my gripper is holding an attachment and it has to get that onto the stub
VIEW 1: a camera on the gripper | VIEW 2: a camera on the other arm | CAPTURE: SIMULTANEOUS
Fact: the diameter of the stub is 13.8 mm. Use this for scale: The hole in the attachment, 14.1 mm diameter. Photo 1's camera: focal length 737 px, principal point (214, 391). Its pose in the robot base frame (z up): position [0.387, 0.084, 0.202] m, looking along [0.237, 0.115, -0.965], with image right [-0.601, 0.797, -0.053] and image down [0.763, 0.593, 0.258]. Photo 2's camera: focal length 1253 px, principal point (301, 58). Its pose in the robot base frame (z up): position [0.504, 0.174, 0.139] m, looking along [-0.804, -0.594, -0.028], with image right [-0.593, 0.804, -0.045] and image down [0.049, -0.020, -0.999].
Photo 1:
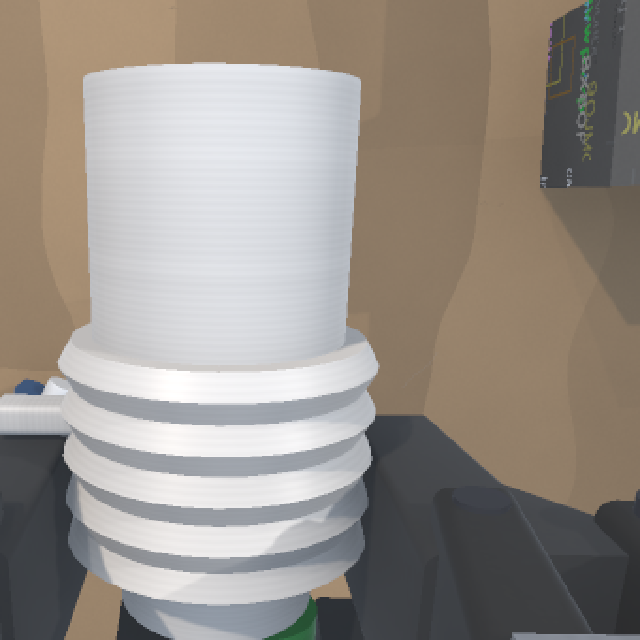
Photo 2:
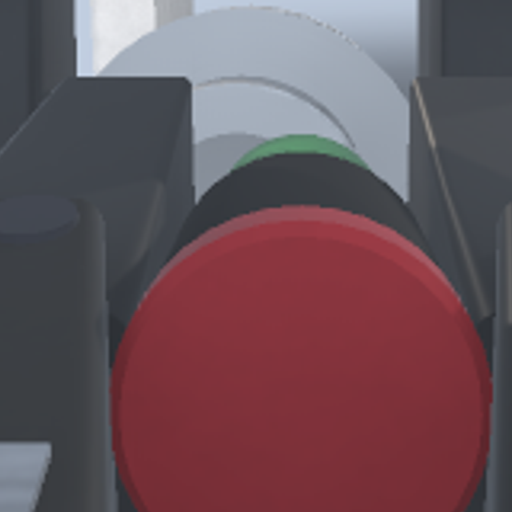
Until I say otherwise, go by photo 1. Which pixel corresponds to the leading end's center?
(215, 590)
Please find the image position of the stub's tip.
(258, 605)
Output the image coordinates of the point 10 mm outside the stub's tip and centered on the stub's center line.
(261, 529)
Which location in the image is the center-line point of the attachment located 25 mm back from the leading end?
(218, 389)
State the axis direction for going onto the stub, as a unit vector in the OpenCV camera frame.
[-0.01, 0.96, 0.29]
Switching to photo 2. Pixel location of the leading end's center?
(237, 218)
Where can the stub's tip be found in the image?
(301, 219)
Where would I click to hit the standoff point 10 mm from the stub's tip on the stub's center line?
(301, 198)
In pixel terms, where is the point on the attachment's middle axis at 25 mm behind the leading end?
(250, 173)
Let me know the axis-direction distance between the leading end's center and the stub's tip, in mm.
1.8
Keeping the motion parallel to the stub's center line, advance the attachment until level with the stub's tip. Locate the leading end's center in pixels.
(236, 222)
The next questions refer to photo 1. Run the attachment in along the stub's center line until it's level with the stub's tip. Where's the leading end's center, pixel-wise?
(215, 603)
